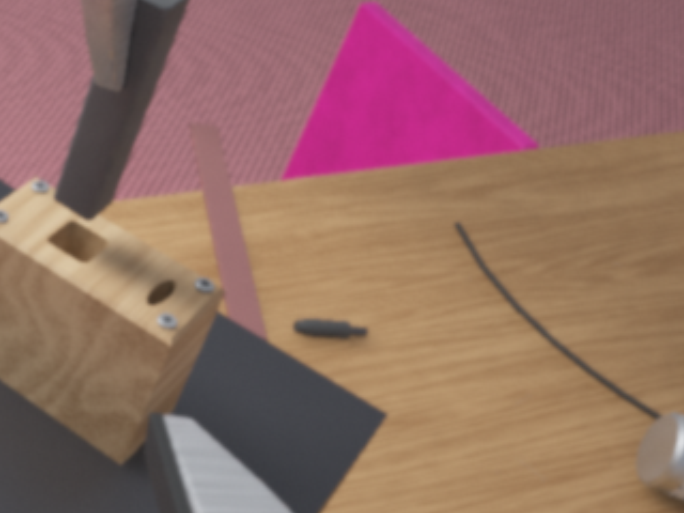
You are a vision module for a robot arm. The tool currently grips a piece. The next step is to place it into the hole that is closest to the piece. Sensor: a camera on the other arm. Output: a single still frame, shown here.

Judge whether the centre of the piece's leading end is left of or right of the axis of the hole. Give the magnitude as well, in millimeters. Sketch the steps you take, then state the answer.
Leading end at x=82, y=200, hole at x=78, y=241
Gap along the axis ≈ 15.4 mm
Pushed straight in, it lands at x=71, y=237
Its miss has a component of 7.4 px left
Scale that way ≈ 3.15 px/mm
Offset = 7.4 / 3.15 = 2.3 mm
=> Left, 2.3 mm
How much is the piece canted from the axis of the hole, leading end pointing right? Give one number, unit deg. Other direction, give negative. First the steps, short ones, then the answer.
Leading end at x=82, y=200
50 mm back along its center line: x=128, y=69
If it were straight, that would be at x=122, y=63
The difference has a component of 8.0 px right
At about 3.64 px/mm, that's 8.0 / 3.64 = 2.2 mm
Its tail end leans asin(2.2 / 50) = 3° that way, so its leading end points left
=> -3
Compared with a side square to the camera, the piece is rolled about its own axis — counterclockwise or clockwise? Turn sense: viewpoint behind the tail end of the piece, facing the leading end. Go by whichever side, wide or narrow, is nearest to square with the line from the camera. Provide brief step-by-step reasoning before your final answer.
Across its leading end, its midline runs from x=64, y=189 to x=100, y=212
Square to the camera, that would run from x=61, y=193 to x=103, y=207
So it's rolled about 21° clockwise
=> Clockwise
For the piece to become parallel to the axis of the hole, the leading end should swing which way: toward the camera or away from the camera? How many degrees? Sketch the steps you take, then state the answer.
Leading end at x=82, y=200
50 mm back along its center line: x=128, y=69
If it were straight, that would be at x=122, y=63
The difference has a component of 4.1 px toward the camera
At about 1.88 px/mm, that's 4.1 / 1.88 = 2.2 mm
Its tail end leans asin(2.2 / 50) = 3° that way, so its leading end points away from the camera
=> Toward, 3°
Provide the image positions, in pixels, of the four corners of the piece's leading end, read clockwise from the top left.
x=52, y=199, x=76, y=179, x=112, y=201, x=88, y=222
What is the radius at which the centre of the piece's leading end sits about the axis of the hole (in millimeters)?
2.6 mm
